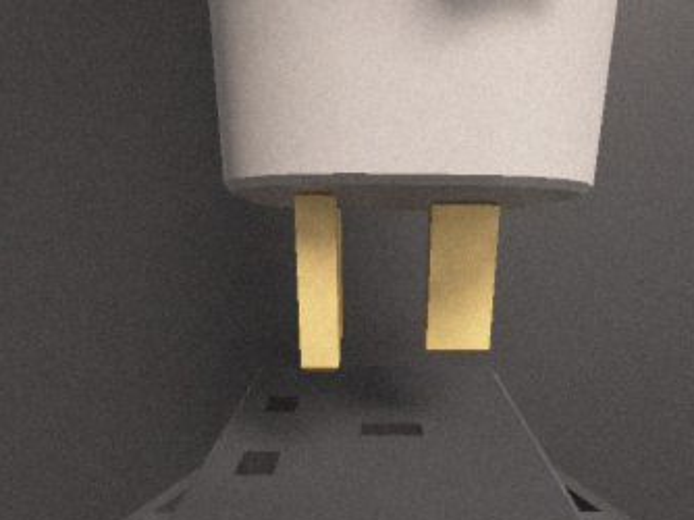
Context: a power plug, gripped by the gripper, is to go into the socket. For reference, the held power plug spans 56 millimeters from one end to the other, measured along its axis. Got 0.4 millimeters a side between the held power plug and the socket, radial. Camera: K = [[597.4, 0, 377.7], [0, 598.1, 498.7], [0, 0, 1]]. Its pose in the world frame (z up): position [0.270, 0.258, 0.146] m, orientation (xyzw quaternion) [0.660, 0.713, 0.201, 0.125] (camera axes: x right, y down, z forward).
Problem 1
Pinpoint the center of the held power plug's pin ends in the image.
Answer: [398, 350]
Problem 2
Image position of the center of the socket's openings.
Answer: [338, 429]
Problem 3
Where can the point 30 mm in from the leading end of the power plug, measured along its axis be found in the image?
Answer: [403, 77]
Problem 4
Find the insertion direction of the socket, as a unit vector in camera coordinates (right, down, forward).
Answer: [0.00, 0.88, 0.48]
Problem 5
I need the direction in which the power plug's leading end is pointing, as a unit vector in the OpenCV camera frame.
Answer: [-0.01, 0.92, 0.39]
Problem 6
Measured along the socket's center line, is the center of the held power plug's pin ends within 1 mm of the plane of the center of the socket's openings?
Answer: No
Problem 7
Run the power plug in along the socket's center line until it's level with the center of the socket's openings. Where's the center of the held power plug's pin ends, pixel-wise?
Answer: [397, 432]
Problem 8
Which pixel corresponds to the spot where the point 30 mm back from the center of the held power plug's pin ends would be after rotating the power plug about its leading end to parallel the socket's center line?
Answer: [402, 71]
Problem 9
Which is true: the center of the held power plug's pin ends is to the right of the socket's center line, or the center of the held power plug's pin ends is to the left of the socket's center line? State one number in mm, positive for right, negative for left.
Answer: 8.3
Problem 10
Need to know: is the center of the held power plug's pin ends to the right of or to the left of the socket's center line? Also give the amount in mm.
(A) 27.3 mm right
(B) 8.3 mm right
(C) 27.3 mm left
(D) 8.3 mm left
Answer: B
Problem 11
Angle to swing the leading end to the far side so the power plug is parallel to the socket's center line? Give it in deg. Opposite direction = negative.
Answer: 5.3
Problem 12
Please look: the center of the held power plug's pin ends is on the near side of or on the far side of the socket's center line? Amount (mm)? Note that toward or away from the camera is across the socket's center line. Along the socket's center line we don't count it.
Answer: Near side, 1.4 mm
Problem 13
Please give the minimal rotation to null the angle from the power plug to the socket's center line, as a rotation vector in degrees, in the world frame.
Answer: [-1, 5, 1]
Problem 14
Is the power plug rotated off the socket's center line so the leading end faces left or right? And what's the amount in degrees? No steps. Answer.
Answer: Left, 0.7°
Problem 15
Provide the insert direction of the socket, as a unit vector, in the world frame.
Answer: [0.99, 0.10, -0.03]
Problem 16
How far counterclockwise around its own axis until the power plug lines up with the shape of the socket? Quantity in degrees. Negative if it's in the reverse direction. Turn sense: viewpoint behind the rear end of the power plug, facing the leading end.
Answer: -1.9
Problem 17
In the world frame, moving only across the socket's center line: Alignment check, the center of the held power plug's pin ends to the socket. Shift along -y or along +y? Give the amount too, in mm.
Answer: -y, 8.2 mm
